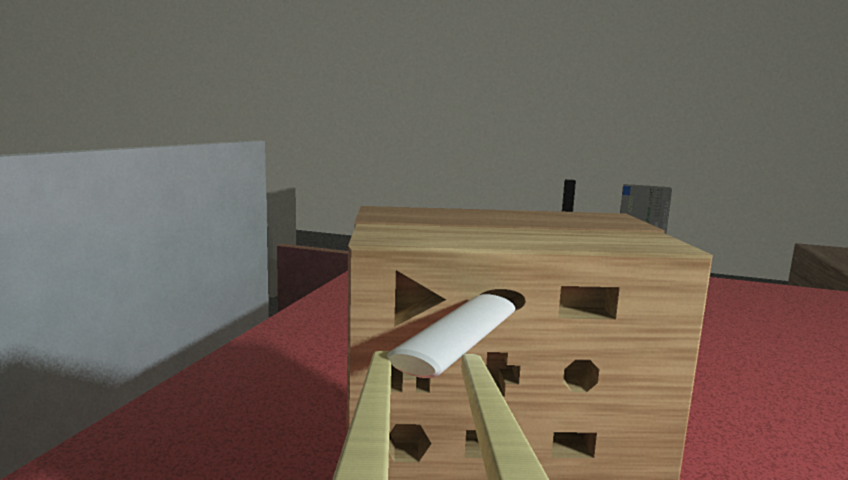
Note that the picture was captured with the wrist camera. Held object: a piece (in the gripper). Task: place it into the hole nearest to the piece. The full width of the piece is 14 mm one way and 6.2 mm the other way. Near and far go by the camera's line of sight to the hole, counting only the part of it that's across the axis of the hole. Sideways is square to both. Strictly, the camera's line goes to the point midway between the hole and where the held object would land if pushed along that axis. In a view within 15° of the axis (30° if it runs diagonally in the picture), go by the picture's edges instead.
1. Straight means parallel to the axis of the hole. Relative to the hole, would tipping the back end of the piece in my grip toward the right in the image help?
Yes

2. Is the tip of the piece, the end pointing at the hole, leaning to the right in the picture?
Yes

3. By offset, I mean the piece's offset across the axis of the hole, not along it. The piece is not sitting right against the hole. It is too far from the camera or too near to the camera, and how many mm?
Too near to the camera, by 1.8 mm.

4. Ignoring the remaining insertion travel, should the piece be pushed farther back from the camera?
Yes.

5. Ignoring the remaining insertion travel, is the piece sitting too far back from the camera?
No.

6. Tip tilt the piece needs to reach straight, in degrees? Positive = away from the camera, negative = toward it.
-17.4°

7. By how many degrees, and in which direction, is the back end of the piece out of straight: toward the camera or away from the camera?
17.4°, toward the camera

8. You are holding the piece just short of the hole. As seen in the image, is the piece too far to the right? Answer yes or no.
No

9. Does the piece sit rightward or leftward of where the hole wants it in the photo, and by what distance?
Leftward, 2.3 mm

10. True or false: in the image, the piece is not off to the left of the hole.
False
